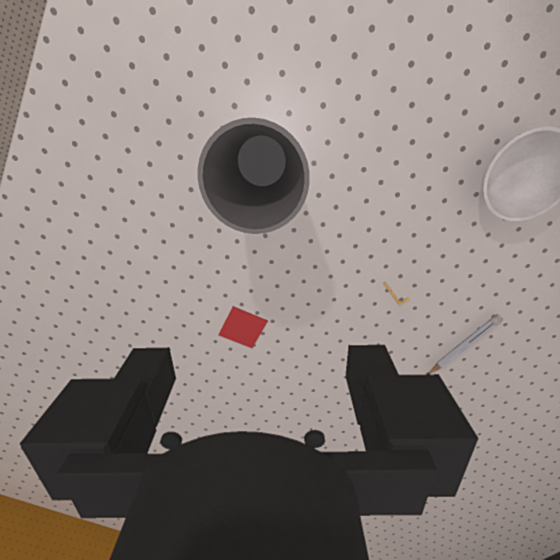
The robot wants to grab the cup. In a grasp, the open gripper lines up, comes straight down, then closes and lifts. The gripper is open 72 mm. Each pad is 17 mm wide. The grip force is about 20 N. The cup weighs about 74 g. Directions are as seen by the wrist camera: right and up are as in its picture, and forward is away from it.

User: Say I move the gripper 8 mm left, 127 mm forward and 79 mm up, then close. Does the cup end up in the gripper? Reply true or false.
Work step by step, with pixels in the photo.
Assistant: Open fingertips: (215, 225) and (303, 224)
Their height above the table: 80 mm
Way in: clear.
The fingers overlap it by 29 mm from their tips.
They meet a corner or a slope.
That's too steep for friction to hold.
Answer: false
